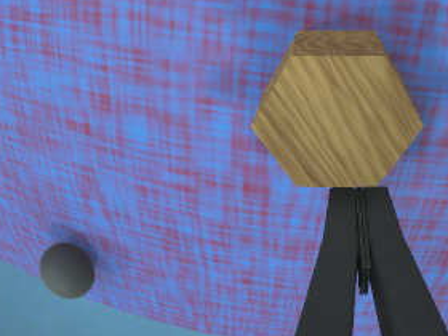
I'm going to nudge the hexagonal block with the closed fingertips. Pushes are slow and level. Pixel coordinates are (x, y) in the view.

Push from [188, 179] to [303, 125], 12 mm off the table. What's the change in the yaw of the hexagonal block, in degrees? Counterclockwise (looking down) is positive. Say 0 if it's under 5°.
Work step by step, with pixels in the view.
In the view, it goes mostly right.
The center of mass is at [337, 108].
The push's line passes through the center of mass.
Pushing right, through the center of mass, slides it with almost no turn.
Answer: 0
